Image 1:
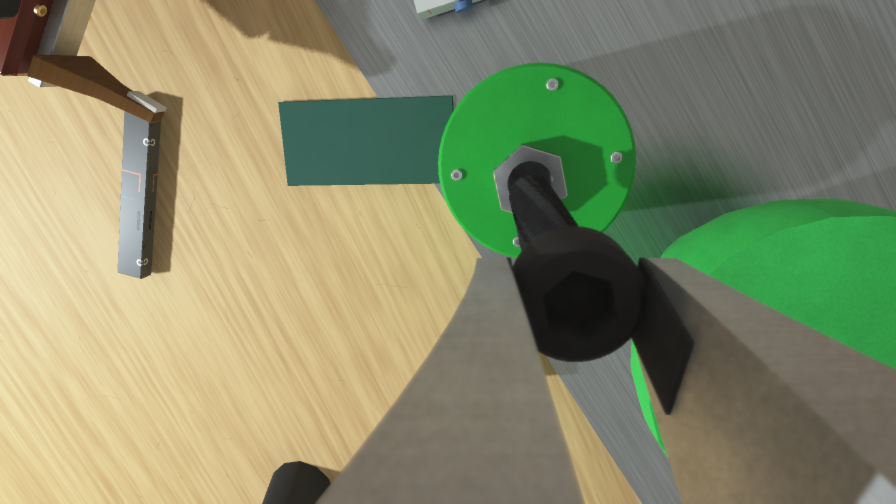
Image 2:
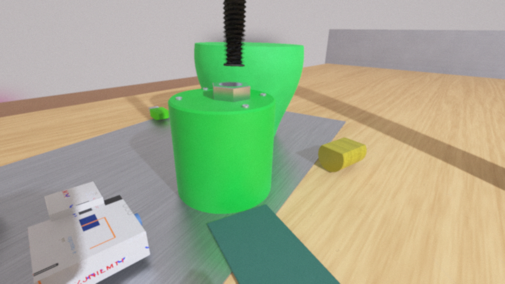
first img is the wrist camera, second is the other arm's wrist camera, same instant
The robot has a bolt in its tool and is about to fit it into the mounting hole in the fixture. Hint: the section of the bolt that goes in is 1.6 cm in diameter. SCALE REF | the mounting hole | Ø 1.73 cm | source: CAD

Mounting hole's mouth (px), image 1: [530, 183]
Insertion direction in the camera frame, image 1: [0.13, -0.26, 0.96]
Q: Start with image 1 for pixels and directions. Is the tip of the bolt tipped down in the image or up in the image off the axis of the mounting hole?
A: Up
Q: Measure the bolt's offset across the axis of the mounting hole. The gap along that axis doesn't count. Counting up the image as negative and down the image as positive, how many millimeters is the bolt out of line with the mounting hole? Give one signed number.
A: +2.5 mm
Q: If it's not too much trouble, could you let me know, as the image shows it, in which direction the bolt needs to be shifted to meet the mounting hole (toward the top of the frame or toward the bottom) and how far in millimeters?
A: Toward the top of the frame, 2.5 mm
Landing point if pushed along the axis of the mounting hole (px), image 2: [234, 84]
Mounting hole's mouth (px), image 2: [230, 84]
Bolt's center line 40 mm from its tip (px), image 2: [234, 3]
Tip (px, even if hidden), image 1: [530, 195]
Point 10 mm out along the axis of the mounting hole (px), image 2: [230, 70]
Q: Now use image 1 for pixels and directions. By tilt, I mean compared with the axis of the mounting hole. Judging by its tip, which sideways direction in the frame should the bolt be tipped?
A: Right
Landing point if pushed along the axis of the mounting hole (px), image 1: [529, 190]
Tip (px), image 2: [234, 66]
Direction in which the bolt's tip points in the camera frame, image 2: [-0.03, 0.95, 0.32]
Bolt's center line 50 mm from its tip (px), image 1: [547, 233]
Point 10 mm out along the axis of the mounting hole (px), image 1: [530, 187]
